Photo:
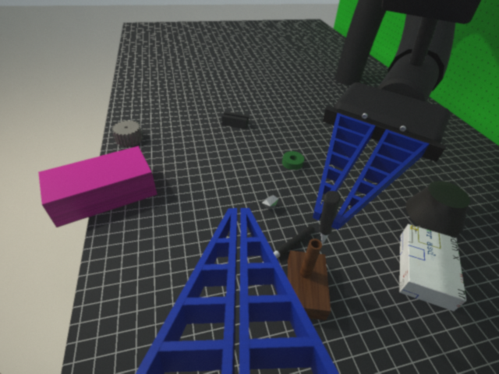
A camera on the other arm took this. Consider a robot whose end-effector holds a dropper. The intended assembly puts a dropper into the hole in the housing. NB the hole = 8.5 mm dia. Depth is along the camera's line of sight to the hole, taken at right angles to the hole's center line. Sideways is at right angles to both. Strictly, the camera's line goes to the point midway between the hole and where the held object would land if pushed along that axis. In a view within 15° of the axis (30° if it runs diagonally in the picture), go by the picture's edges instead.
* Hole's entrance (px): (315, 244)
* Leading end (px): (322, 242)
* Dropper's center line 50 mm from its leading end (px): (327, 222)
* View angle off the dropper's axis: 17 deg
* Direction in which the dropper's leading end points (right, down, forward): [0.15, 0.46, 0.88]
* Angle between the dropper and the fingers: 107 deg
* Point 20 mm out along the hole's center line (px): (320, 230)
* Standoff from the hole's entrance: 6.5 mm
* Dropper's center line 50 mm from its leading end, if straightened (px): (336, 204)
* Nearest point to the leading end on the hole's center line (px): (317, 239)
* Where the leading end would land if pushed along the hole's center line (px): (321, 247)

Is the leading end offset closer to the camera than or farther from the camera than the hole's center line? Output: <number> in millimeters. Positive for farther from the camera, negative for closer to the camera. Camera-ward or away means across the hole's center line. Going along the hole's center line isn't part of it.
-1.2

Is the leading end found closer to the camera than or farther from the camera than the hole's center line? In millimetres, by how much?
Closer, 1.2 mm

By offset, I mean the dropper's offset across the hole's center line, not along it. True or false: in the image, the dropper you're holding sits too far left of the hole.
False

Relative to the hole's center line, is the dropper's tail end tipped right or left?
Left

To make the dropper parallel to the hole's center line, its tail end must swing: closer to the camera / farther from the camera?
Farther

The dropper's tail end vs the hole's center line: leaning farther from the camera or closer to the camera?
Closer
